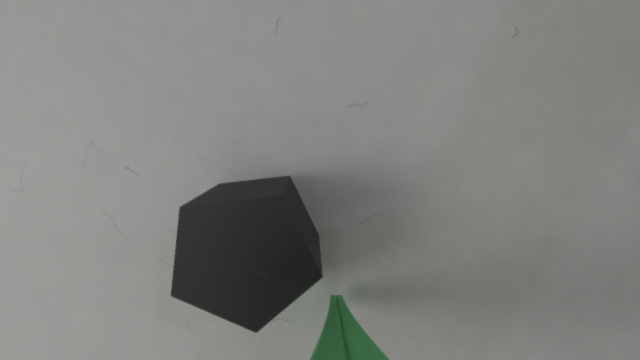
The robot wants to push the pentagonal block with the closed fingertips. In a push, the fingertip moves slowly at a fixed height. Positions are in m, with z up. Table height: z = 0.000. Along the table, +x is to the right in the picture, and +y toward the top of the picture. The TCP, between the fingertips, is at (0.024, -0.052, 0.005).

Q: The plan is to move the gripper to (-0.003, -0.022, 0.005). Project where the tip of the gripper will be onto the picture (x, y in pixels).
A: (271, 240)

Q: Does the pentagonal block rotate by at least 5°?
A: No.
